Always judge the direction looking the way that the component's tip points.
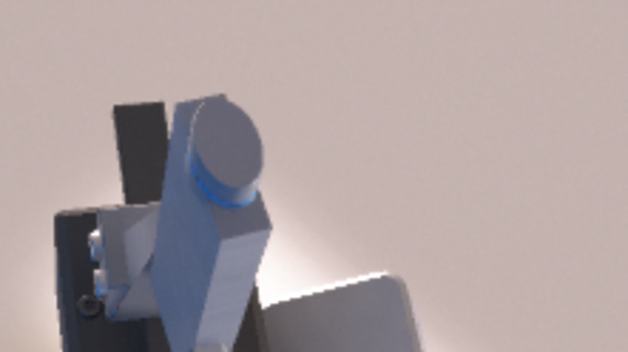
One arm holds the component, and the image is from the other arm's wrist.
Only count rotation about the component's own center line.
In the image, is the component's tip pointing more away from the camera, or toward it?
toward

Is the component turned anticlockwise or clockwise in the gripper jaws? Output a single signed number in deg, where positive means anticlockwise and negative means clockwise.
-8

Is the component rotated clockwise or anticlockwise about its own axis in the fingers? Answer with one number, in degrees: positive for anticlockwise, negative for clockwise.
-8
